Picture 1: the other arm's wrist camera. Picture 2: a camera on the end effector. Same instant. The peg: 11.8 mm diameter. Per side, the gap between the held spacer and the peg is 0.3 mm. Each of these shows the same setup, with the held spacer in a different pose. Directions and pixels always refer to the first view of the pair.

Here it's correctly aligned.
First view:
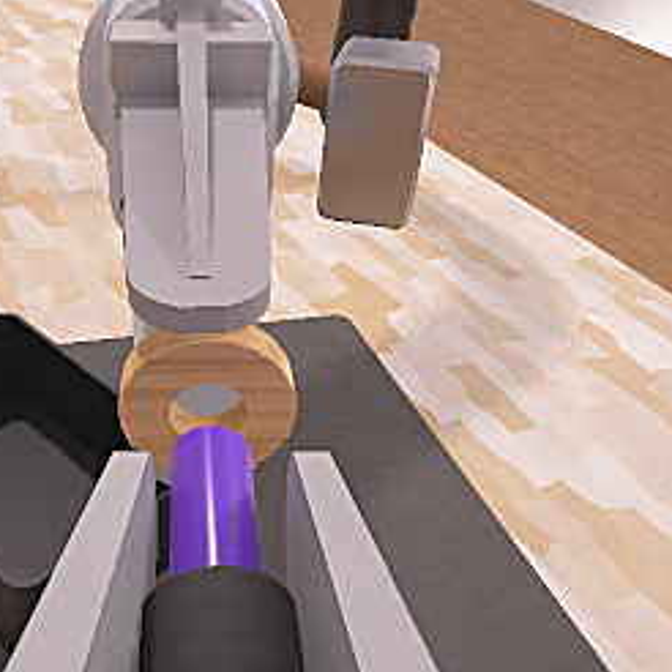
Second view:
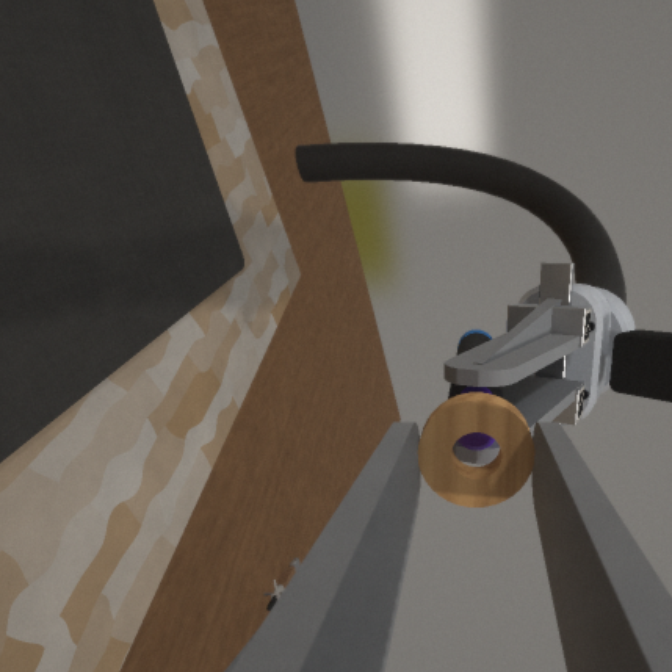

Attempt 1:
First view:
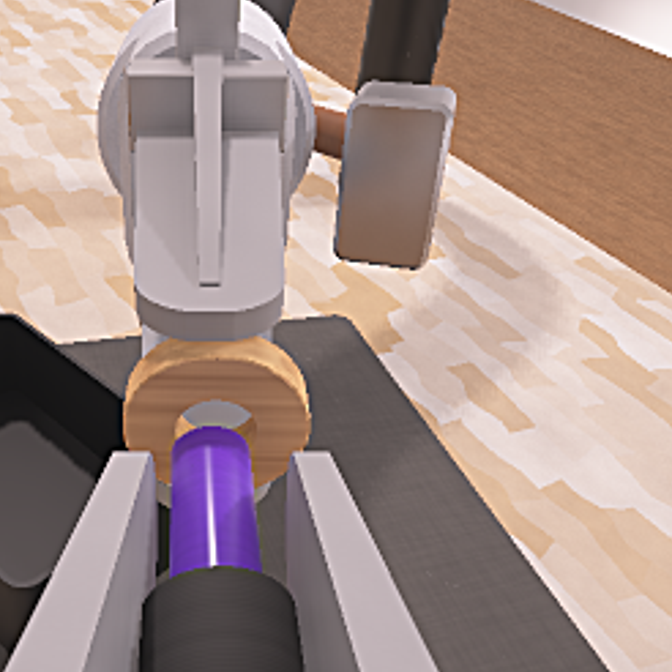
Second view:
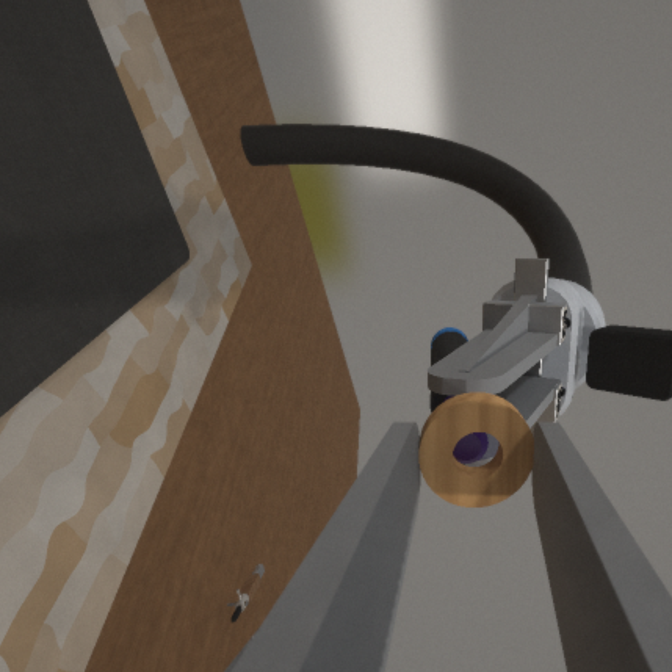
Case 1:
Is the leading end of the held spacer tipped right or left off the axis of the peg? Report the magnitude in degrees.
2 degrees left
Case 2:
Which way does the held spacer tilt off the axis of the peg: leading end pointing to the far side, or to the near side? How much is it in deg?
1 degree to the far side
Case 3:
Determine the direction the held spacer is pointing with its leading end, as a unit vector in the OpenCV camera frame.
[0.00, 0.66, -0.75]
